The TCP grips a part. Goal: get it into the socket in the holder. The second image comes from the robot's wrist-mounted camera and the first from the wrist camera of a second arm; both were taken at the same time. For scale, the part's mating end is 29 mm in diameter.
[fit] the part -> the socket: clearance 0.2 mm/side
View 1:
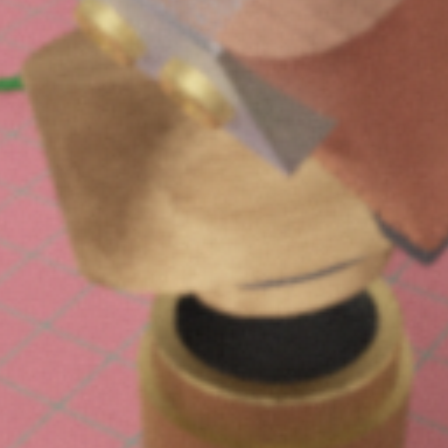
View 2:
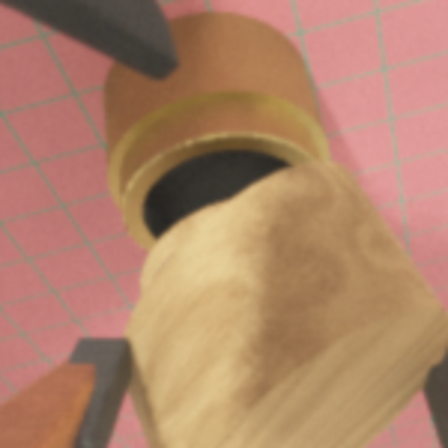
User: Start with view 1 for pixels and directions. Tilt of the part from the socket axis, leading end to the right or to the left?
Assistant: right
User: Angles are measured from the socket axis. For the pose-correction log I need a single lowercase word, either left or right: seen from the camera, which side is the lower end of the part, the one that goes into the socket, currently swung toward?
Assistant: right
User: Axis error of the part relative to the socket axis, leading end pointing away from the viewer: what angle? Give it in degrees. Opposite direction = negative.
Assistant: -9
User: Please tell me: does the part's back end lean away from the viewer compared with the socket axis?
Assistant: yes
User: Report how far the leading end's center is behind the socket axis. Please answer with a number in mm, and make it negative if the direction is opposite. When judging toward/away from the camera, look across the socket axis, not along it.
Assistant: -1.3
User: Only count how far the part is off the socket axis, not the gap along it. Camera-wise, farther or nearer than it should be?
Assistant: Nearer
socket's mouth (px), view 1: (276, 315)
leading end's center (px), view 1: (292, 262)
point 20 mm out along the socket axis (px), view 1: (279, 198)
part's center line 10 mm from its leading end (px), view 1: (279, 196)
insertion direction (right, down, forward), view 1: [-0.01, 0.75, 0.66]
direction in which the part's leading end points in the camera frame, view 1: [0.18, 0.83, 0.52]
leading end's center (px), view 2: (220, 257)
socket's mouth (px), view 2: (226, 207)
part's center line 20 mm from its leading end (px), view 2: (268, 352)
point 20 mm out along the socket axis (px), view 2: (242, 302)
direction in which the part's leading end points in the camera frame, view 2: [-0.41, -0.71, 0.58]
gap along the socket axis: 10.4 mm
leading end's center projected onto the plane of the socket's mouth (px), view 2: (213, 210)
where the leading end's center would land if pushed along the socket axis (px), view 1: (290, 321)
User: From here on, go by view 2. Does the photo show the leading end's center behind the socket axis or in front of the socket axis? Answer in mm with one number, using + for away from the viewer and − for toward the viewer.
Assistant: 0.3
